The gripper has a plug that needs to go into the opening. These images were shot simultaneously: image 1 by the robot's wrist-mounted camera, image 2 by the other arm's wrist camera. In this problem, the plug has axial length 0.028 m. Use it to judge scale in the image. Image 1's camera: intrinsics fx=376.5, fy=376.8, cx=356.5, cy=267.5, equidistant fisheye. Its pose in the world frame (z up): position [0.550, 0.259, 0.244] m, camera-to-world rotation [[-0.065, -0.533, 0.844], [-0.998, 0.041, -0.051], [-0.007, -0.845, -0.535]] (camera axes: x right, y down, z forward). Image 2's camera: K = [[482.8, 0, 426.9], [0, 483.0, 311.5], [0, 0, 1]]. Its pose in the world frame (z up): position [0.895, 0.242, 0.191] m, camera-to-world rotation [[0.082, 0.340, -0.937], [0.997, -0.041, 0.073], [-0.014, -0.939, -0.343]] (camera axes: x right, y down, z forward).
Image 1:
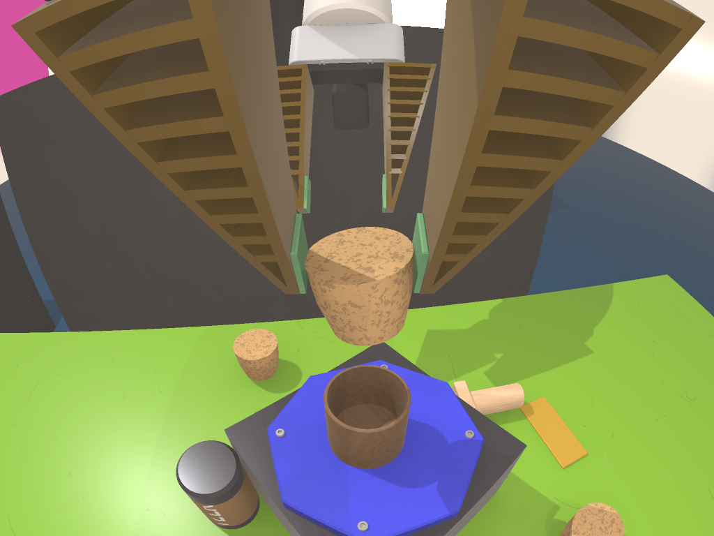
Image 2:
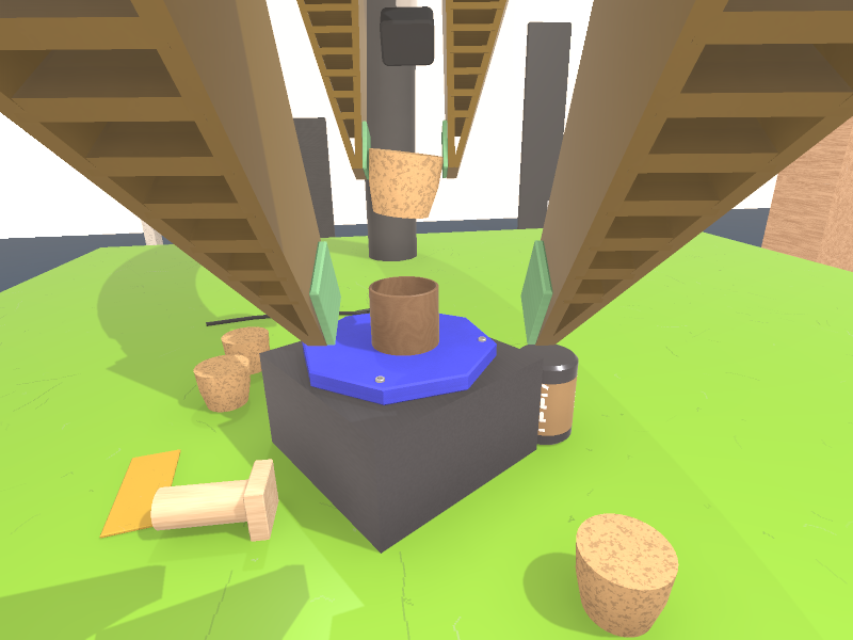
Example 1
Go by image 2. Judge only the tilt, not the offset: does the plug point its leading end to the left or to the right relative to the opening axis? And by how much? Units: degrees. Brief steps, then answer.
Leading end at [401, 213]
20 mm back along its center line: [404, 171]
If it were straight, that would be at [399, 171]
The difference has a component of 5.2 px to the right
At about 2.1 px/mm, that's 5.2 / 2.1 = 2.5 mm
Its tail end leans asin(2.5 / 20) = 7° that way, so its leading end points to the left
Answer: 7° left
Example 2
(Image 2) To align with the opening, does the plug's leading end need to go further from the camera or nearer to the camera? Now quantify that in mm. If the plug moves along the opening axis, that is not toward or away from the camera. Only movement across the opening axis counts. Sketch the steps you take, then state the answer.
Image 2: leading end at [401, 213], opening at [403, 285]
Image 1: leading end at [368, 319], opening at [367, 395]
Let g be the gap along the axis, d the offset away from image 2's camera, and s the offset to the right in image 2
s ≈ -0.2 mm
In image 2 it looks 35.4 mm out along the axis: 0.96 g + 0.29 d = 35.4
In image 1 it looks 27.7 mm out along the axis: 0.62 g - 0.78 d - 0.06 s = 27.7
Solving: g = 38.4 mm, d = -5.0 mm
Answer: 5.0 mm further
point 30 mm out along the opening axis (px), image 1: [368, 345]
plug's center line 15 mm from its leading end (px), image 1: [363, 286]
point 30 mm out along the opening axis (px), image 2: [401, 228]
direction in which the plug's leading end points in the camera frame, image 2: [-0.11, 0.94, 0.33]
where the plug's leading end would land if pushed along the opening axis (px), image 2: [403, 288]
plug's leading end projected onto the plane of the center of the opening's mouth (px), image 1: [367, 387]
